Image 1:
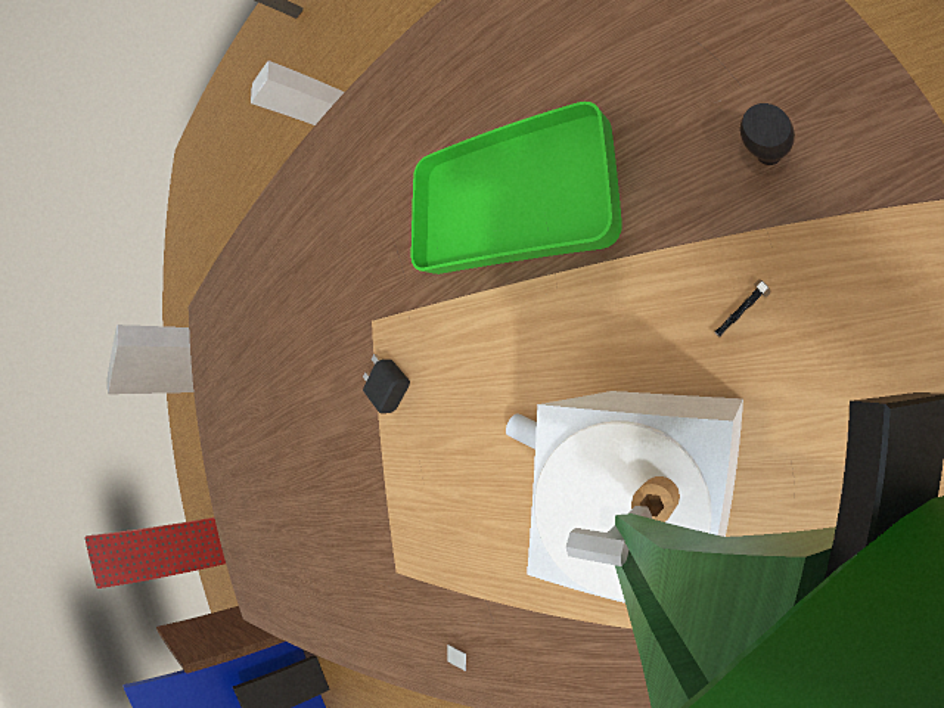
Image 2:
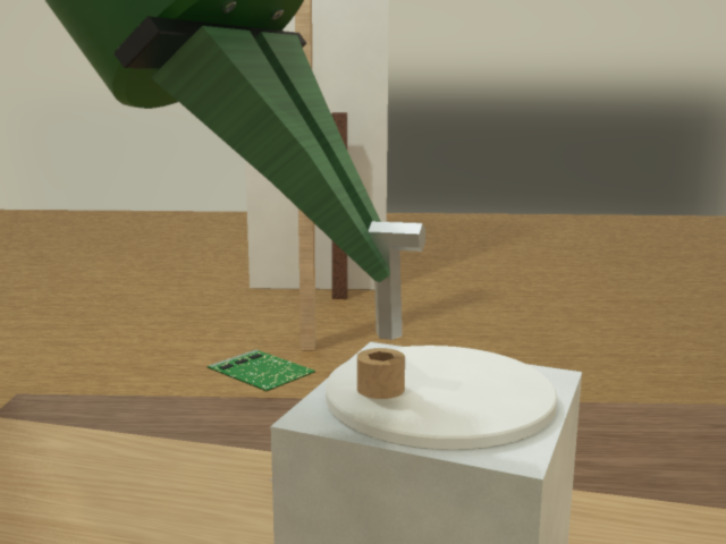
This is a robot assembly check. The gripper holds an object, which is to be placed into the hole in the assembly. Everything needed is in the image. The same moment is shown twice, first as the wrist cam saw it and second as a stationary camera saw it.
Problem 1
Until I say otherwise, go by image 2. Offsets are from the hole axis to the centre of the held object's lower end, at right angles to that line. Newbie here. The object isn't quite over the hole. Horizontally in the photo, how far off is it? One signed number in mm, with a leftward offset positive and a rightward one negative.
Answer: -2.7 mm
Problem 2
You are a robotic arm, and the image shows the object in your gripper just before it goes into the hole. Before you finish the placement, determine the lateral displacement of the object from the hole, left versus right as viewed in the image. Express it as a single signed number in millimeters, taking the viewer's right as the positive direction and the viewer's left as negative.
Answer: +2.7 mm
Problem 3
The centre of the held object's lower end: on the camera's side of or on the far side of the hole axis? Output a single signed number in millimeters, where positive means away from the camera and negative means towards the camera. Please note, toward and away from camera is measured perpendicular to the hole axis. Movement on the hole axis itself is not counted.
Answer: 1.6
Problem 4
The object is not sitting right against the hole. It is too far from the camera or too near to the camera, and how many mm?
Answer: Too far from the camera, by 1.6 mm.
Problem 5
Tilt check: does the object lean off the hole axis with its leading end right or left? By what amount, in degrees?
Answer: Right, 3°
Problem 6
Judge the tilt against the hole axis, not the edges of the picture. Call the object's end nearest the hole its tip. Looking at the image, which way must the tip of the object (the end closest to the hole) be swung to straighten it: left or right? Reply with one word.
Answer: left
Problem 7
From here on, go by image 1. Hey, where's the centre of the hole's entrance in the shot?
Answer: [652, 505]
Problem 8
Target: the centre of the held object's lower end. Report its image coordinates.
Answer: [641, 516]
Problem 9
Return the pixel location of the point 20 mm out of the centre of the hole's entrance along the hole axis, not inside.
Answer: [636, 522]
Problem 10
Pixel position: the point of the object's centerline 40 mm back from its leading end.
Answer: [605, 553]
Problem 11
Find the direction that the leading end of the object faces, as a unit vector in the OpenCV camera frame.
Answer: [0.60, 0.07, 0.80]
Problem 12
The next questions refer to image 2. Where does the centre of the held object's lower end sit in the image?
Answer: [389, 335]
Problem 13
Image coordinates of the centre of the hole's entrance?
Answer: [381, 356]
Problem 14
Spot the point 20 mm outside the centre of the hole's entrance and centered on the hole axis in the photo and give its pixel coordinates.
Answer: [381, 300]
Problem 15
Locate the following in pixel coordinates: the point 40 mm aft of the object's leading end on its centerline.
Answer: [385, 222]
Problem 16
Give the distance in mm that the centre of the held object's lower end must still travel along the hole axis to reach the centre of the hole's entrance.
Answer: 7.0 mm
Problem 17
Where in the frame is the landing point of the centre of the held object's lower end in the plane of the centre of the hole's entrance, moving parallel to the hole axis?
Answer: [389, 354]
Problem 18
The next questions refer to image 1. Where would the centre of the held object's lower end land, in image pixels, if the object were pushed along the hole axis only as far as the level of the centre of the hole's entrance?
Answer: [646, 510]
